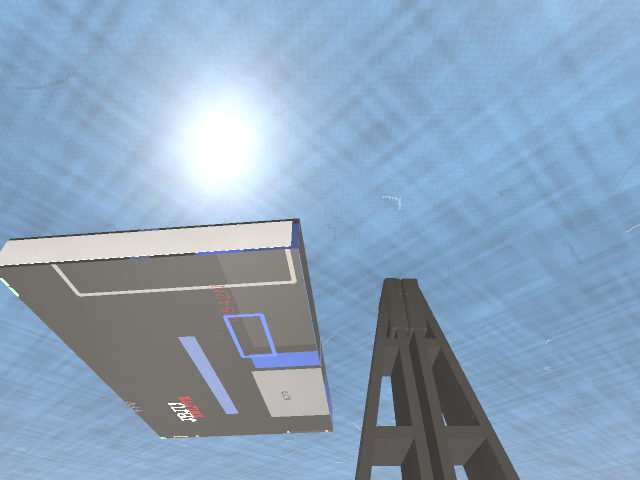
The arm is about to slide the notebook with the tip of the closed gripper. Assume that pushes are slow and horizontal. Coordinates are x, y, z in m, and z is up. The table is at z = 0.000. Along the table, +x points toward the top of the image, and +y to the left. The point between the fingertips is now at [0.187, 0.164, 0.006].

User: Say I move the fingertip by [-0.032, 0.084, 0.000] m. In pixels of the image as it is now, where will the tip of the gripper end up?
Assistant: [169, 344]

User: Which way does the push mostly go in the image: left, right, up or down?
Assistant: left

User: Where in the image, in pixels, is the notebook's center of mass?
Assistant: [211, 359]

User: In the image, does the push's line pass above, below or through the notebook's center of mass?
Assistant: Above it

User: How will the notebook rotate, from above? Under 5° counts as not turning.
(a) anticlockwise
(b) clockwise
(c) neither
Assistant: a

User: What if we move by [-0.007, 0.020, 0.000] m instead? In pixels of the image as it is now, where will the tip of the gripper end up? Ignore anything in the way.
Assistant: [337, 306]
